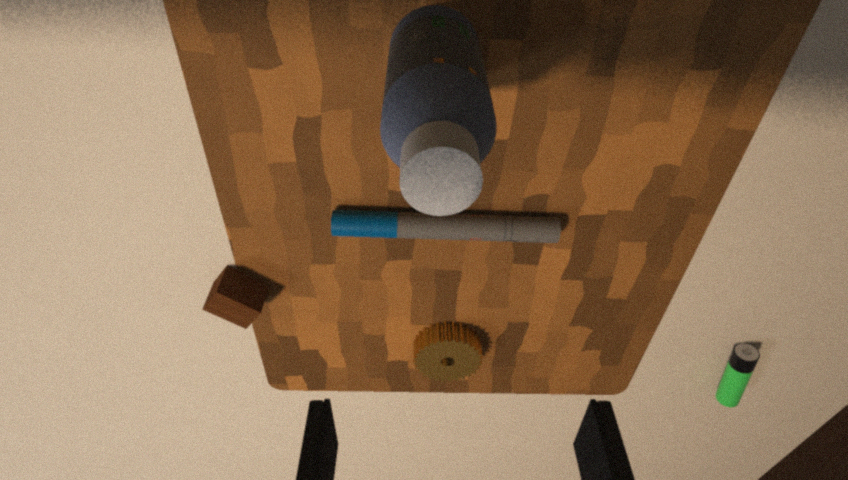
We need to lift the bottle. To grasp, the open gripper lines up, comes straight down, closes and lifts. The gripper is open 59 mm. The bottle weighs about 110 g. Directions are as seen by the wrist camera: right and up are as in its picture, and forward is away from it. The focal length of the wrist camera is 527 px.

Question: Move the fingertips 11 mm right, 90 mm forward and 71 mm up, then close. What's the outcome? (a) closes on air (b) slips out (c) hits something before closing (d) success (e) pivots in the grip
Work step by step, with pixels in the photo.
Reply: Open fingertips: [399, 173] and [542, 174]
Their height above the table: 81 mm
Way in: a finger hits the bottle at [397, 161].
Answer: c

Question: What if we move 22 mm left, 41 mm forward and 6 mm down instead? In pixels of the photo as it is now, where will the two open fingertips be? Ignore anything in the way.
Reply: [287, 396] and [473, 397]

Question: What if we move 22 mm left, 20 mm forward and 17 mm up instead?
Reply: [266, 336] and [479, 337]
